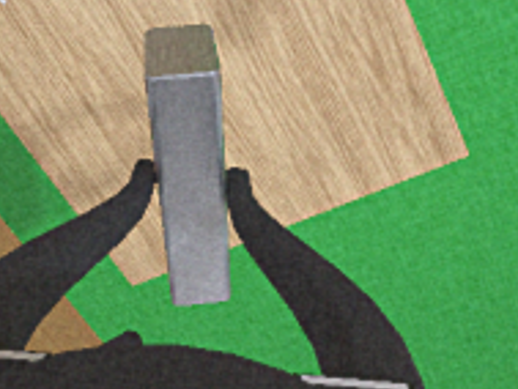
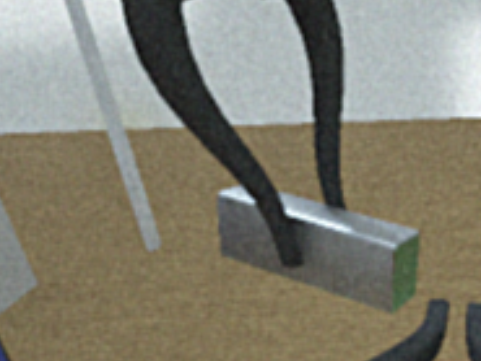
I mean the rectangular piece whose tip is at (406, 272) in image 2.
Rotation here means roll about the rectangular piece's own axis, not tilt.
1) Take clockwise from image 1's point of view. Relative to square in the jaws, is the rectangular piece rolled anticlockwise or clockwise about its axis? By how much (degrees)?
anticlockwise, 7.0°

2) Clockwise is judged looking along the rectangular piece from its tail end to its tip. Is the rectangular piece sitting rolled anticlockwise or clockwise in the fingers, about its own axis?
anticlockwise
